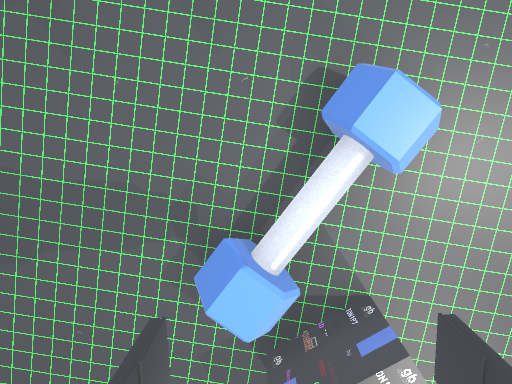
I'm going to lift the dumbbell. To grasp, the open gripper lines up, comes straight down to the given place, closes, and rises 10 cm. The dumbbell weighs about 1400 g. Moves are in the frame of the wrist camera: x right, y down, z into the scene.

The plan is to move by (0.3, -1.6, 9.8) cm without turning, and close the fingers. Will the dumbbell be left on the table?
Yes.

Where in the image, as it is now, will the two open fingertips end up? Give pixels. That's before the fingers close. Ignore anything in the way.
(213, 250) and (355, 248)

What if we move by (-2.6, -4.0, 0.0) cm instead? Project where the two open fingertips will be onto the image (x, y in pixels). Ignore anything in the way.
(91, 230) and (356, 224)

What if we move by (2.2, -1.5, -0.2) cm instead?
(232, 305) and (505, 301)

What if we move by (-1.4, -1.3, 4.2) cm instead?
(161, 278) and (354, 274)

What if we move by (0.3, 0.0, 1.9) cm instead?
(187, 326) and (416, 324)

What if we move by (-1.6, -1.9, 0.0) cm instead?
(120, 292) and (385, 288)

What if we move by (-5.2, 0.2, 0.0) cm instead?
(16, 355) and (279, 352)
